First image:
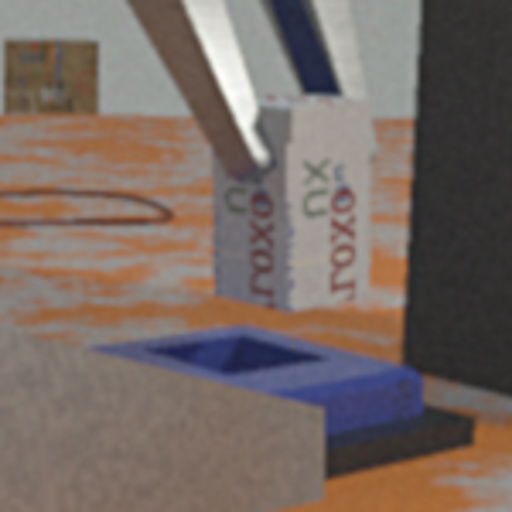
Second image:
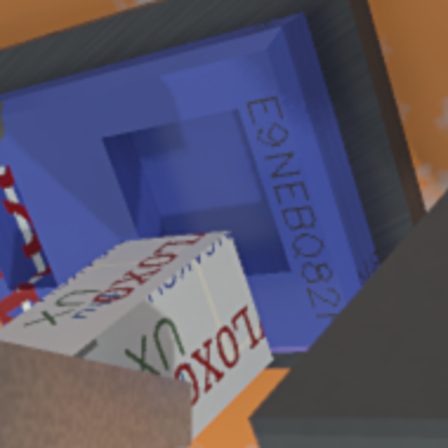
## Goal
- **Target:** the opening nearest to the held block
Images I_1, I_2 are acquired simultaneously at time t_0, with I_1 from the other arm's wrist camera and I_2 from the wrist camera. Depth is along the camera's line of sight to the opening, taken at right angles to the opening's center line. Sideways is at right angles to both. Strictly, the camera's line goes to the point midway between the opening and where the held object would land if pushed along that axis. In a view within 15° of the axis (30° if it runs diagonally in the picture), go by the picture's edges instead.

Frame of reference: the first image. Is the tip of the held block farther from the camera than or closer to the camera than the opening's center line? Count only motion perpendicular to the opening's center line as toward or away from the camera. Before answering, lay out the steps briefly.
The first image: tip at (291, 295), opening at (236, 354)
The second image: tip at (195, 299), opening at (194, 203)
Let g be the gap along the axis, d the offset away from the first image's camera, and s the offset to the right in the first image
s ≈ 8.8 mm
In the first image it looks 10.0 mm out along the axis: 0.98 g + 0.22 d = 10.0
In the second image it looks 7.5 mm out along the axis: 0.64 g - 0.7 d - 0.31 s = 7.5
Solving: g = 11.2 mm, d = -4.4 mm
Answer: Closer
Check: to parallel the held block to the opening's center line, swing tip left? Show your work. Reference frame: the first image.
Tip at (291, 295)
30 mm back along its center line: (290, 111)
If it were straight, that would be at (298, 111)
The difference has a component of 8.3 px left
At about 6.28 px/mm, that's 8.3 / 6.28 = 1.3 mm
Its tail end leans asin(1.3 / 30) = 2° that way, so its tip points right
Answer: Yes
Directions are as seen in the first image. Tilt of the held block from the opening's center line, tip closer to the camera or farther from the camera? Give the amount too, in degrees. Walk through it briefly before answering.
If it were straight, the held block would be seen about 80° from end-on
It's seen about 78° from end-on
Its tail end leans 80 - 78 = 2° closer to the camera, so its tip points farther from the camera
Answer: Farther, 2 degrees
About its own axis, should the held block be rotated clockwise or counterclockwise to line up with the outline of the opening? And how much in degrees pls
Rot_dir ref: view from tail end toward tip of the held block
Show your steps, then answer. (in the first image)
Across its tip, its midline runs from (250, 303) to (330, 287)
Matched to the opening, that would run from (250, 303) to (330, 287)
So it's rolled about 0°
Answer: 0 degrees
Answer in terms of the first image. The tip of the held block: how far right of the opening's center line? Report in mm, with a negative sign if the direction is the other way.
+8.8
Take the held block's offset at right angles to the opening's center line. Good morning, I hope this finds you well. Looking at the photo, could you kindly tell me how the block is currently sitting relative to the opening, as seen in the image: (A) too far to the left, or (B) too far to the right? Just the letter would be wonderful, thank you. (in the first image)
B
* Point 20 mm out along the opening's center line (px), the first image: (239, 237)
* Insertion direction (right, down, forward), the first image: [-0.02, 0.98, 0.19]
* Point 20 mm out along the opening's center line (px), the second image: (111, 268)
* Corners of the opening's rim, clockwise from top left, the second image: (101, 137), (238, 108), (291, 271), (156, 284)
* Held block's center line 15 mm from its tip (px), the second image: (126, 357)
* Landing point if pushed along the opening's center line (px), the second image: (237, 260)
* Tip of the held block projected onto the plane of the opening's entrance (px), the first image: (288, 361)
